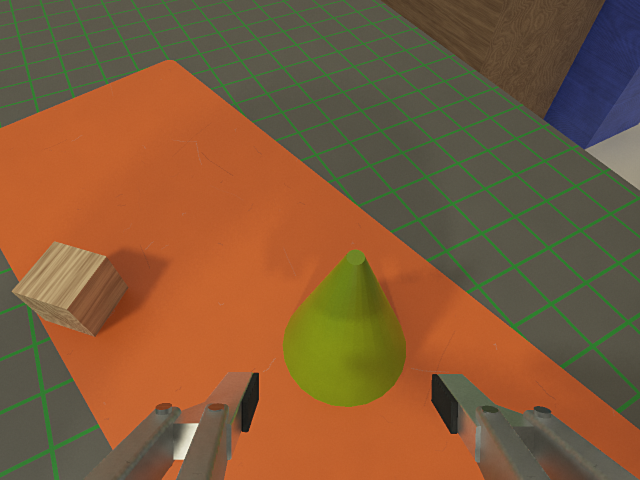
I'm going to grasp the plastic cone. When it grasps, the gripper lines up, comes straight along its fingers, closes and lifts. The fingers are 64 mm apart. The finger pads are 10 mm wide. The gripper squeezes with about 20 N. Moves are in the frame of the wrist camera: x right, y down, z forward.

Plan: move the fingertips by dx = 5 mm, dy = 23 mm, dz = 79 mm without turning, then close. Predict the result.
It slips out as the fingers close.

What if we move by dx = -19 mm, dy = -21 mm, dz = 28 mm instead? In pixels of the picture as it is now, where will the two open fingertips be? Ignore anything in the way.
(225, 316) and (371, 317)

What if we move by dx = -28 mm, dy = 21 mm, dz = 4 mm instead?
(188, 438) and (356, 439)

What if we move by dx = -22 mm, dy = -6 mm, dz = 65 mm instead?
(234, 331) and (356, 332)
